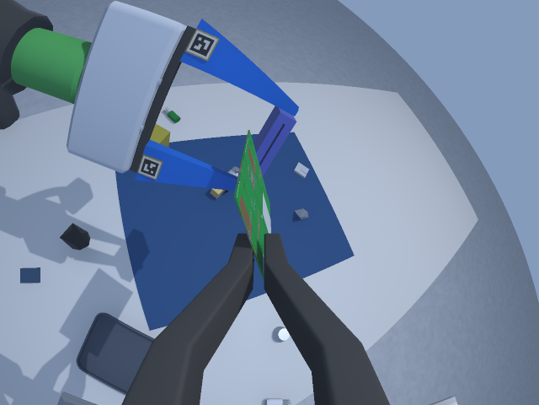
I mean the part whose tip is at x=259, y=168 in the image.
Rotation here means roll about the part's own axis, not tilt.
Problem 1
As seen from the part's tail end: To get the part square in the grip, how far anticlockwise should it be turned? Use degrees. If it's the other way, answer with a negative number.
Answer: -14
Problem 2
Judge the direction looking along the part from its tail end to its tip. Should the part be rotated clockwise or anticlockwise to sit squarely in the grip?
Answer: Clockwise
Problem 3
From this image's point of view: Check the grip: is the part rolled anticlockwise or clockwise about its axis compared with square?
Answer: Anticlockwise
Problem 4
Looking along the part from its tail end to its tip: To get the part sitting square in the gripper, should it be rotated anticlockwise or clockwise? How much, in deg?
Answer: Clockwise, 14°
